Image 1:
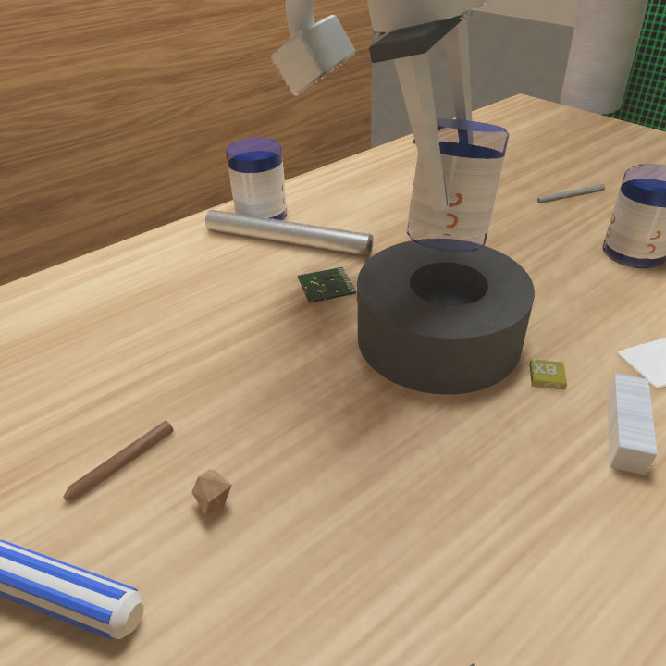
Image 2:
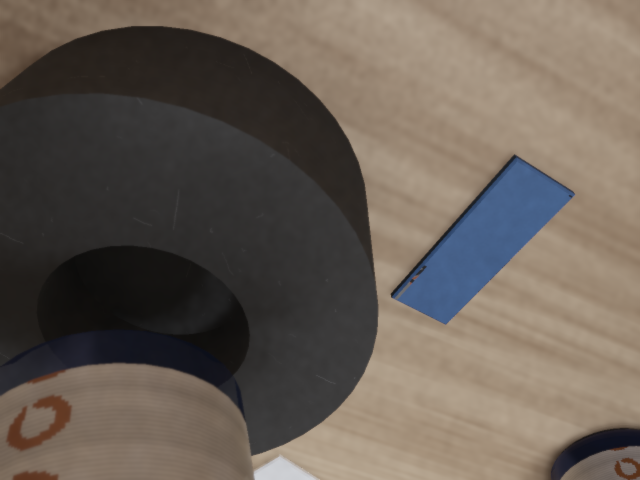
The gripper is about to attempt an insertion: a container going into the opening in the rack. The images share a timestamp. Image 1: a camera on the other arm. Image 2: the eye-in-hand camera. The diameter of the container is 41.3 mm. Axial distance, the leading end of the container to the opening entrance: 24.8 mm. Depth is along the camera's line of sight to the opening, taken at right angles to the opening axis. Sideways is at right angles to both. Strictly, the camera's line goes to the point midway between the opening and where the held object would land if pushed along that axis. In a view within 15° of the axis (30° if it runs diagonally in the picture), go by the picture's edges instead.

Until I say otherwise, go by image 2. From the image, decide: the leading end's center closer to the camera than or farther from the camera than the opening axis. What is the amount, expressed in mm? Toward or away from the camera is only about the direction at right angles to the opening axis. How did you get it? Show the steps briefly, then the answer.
Image 2: leading end at x=115, y=413, opening at x=145, y=330
Image 1: leading end at x=444, y=239, opening at x=448, y=283
Let g be the gap along the axis, d the offset away from image 2's camera, and s the offset to the right in image 2
s ≈ 0.0 mm
In image 2 it looks 14.0 mm out along the axis: 0.72 g + 0.7 d = 14.0
In image 1 it looks 22.2 mm out along the axis: 0.83 g - 0.32 d + 0.46 s = 22.2
Solving: g = 24.7 mm, d = -5.4 mm
Answer: 5.4 mm closer

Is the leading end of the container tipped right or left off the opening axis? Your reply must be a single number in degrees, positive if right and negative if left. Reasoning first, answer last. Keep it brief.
Leading end at x=115, y=413
10 mm back along its center line: x=111, y=467
If it were straight, that would be at x=95, y=467
The difference has a component of 15.4 px right
At about 6.86 px/mm, that's 15.4 / 6.86 = 2.2 mm
Its rear end leans asin(2.2 / 10) = 13° that way, so its leading end points left
Answer: -13

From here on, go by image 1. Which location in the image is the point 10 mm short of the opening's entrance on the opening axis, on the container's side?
x=450, y=267

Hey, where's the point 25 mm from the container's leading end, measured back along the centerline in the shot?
x=453, y=192

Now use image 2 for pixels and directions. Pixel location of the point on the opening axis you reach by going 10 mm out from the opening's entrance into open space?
x=131, y=367

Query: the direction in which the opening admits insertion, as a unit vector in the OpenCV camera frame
[0.00, -0.57, 0.82]

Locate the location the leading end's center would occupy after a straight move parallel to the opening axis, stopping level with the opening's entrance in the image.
x=151, y=312

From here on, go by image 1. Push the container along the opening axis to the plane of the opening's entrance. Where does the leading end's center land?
x=440, y=279
